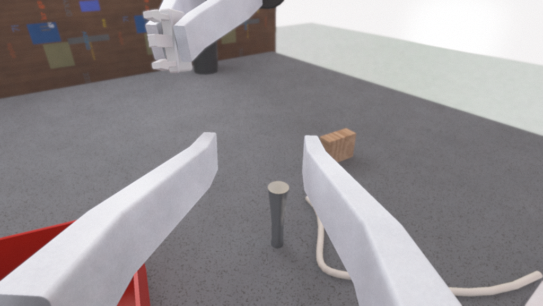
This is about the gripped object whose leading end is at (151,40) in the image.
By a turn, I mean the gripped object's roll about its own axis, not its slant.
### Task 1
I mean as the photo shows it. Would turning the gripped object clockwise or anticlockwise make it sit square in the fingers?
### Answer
Clockwise
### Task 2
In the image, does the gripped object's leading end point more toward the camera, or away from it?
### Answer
Toward
